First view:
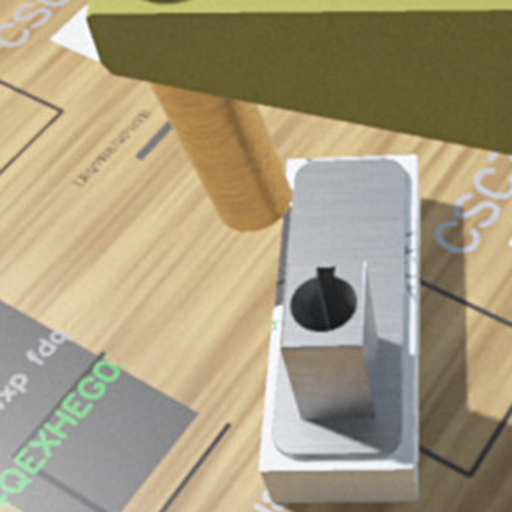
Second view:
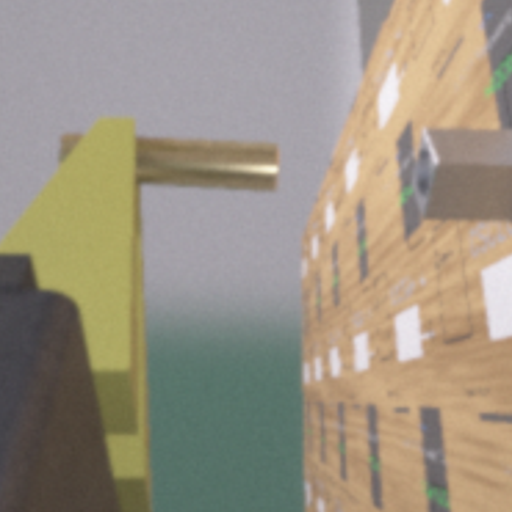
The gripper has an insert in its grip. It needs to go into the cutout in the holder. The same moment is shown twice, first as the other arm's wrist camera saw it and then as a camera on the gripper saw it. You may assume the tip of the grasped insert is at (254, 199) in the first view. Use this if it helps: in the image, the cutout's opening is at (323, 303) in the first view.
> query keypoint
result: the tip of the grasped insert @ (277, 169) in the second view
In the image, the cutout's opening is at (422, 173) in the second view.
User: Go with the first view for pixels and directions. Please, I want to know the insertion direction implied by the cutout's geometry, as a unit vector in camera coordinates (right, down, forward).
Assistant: [0.08, 0.58, 0.81]

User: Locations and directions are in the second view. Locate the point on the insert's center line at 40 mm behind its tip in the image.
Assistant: (147, 163)

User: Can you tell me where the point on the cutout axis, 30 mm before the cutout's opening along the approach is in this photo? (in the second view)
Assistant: (317, 170)

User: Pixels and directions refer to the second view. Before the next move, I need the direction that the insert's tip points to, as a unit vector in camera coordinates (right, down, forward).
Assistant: [0.99, 0.04, -0.13]

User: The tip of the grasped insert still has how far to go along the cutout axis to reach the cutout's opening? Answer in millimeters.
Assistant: 41.0 mm

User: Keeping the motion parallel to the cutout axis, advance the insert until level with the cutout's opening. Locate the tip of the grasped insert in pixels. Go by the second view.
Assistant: (414, 173)

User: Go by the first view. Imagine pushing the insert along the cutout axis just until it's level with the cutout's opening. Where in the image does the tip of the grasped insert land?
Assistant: (289, 326)

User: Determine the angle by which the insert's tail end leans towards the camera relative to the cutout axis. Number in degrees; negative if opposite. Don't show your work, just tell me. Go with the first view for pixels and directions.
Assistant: 1.2

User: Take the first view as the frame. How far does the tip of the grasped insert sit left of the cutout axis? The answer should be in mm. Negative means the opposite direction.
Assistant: 7.7

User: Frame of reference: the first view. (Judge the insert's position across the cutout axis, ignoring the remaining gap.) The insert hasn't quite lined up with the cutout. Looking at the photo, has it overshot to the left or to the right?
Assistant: It has overshot to the left.

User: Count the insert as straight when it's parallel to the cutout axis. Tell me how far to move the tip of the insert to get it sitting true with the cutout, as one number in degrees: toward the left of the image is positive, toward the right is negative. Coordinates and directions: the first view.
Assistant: 6.2°

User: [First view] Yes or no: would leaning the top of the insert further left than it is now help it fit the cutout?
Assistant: no

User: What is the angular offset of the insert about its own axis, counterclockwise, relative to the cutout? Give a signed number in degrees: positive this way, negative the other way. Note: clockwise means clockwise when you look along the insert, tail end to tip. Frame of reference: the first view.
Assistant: 0.0

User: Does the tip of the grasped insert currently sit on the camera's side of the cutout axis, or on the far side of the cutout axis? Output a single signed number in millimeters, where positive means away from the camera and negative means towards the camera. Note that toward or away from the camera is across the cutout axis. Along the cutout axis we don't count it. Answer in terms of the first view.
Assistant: -3.5

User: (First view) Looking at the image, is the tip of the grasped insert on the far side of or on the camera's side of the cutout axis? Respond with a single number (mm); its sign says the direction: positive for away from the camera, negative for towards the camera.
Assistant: -3.5

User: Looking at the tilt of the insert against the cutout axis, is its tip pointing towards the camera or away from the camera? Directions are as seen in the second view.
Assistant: Towards
